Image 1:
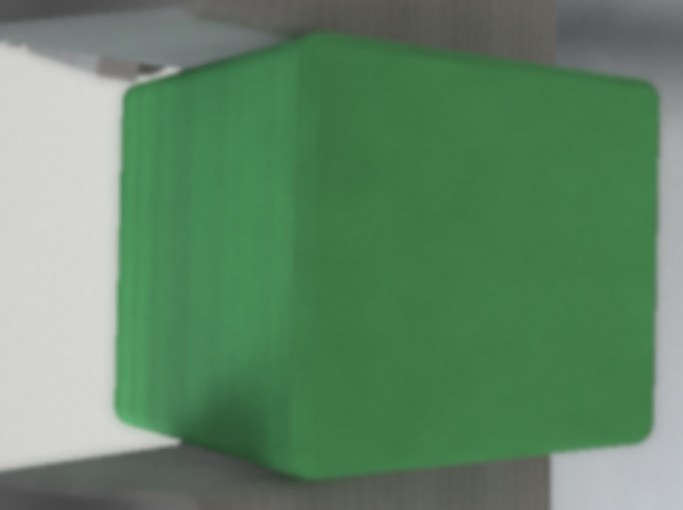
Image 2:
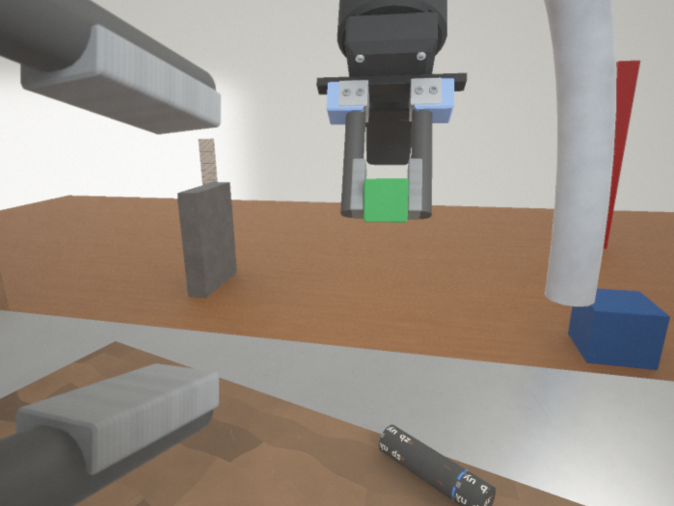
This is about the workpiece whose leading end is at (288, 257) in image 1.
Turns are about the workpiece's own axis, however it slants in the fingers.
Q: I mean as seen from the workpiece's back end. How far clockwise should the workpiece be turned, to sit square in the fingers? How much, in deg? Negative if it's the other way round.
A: -1
